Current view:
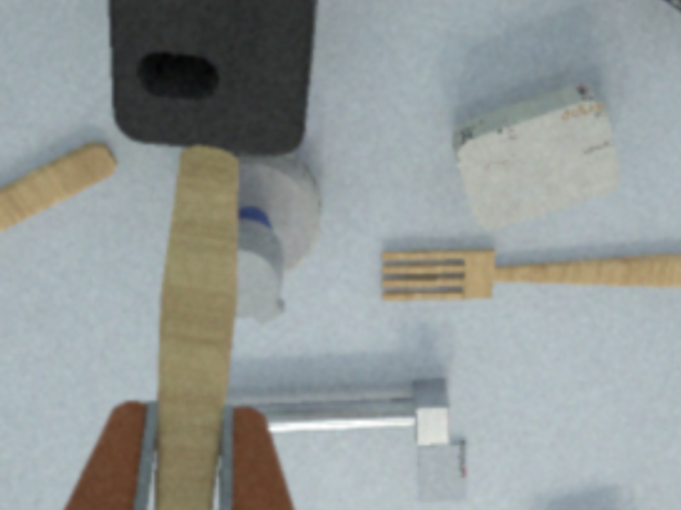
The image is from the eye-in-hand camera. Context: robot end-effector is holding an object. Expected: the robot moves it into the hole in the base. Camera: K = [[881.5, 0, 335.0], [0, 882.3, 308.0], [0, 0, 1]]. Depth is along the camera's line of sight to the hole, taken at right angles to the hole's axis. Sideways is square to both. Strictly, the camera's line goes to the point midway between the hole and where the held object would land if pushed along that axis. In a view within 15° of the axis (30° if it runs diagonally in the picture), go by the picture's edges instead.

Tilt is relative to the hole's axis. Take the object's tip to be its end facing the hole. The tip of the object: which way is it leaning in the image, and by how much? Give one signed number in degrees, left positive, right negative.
5.8°
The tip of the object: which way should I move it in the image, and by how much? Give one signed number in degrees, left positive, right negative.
-5.8°
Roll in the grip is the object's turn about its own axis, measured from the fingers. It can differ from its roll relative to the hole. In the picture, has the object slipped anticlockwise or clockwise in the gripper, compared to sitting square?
clockwise
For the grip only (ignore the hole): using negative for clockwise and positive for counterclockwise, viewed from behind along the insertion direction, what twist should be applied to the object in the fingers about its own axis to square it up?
4.4°
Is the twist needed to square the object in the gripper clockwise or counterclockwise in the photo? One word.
counterclockwise
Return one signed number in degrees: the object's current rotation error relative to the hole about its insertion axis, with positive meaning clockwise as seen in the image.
7.2
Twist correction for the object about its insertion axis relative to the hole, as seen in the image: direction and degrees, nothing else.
counterclockwise 7.2°
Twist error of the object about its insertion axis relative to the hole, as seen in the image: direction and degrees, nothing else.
clockwise 7.2°
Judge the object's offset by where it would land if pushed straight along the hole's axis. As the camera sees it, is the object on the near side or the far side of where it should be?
the far side
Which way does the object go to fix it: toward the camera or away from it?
Toward the camera, 5 mm.
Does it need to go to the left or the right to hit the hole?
left
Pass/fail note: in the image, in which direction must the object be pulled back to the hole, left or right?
Left
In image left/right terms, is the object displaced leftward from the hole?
No
